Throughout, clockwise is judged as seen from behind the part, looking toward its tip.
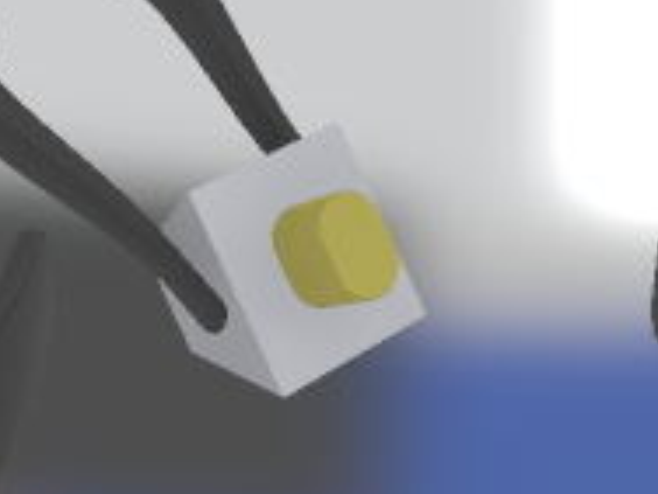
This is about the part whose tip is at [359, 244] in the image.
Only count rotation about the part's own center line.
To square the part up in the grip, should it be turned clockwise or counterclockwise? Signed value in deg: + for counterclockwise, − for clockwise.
-8
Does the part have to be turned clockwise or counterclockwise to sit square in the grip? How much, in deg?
8° clockwise
